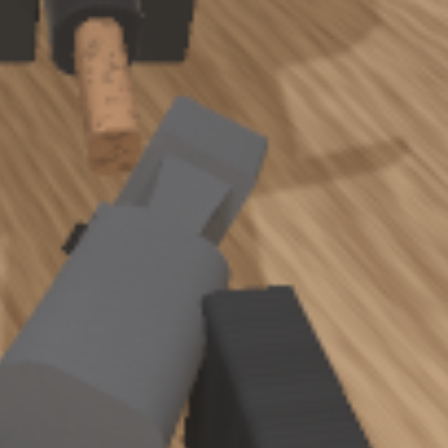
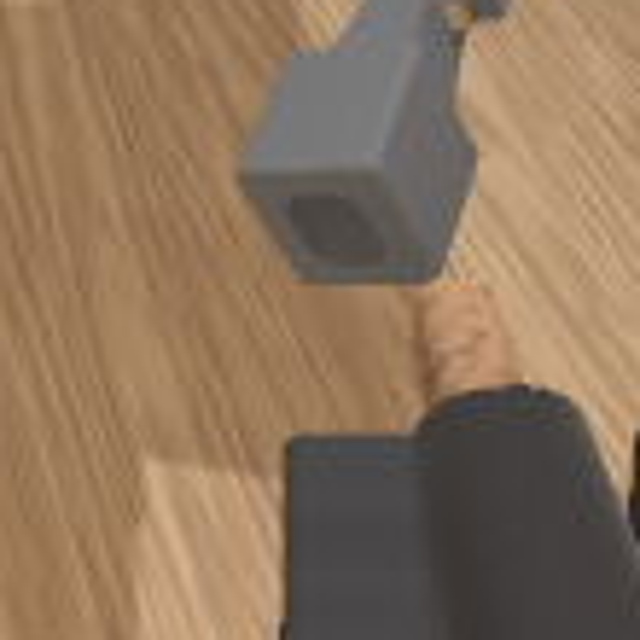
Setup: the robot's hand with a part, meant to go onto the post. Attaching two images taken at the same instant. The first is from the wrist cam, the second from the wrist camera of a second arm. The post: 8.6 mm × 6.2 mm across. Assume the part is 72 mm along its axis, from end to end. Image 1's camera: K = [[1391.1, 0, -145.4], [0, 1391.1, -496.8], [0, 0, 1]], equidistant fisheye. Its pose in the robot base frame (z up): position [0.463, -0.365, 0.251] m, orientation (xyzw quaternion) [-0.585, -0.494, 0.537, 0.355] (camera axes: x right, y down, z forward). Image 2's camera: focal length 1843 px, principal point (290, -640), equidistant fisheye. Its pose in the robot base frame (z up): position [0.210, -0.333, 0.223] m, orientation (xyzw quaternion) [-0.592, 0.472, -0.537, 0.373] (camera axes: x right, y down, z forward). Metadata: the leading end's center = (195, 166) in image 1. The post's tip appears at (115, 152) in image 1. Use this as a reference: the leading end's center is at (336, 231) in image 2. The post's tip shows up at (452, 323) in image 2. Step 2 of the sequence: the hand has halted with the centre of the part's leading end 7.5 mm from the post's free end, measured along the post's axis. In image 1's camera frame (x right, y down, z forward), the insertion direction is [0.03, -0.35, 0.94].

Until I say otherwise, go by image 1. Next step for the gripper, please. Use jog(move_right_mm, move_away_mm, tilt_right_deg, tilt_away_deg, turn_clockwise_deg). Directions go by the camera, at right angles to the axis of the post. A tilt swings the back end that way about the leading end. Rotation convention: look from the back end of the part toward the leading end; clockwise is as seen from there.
jog(-9.2, 2.6, 14, 31, -20)

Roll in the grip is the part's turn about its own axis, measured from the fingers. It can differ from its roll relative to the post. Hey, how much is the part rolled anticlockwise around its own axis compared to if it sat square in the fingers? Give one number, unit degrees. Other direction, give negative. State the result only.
-26

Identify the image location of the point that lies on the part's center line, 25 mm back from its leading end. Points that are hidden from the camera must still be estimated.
(157, 246)

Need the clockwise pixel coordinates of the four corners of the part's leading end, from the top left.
(178, 91), (272, 139), (211, 239), (120, 192)

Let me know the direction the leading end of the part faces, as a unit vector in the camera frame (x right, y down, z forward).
[0.38, 0.11, 0.92]

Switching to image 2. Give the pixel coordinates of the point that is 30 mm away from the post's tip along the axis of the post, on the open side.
(407, 164)

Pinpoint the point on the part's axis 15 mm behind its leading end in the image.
(387, 96)

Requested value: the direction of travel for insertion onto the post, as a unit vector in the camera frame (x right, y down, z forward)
[0.06, 0.00, -1.00]

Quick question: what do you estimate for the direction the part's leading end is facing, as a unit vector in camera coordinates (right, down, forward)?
[-0.30, 0.43, -0.85]

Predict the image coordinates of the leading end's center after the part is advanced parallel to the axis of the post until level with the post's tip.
(344, 275)

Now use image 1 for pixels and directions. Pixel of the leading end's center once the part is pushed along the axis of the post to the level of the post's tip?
(185, 123)
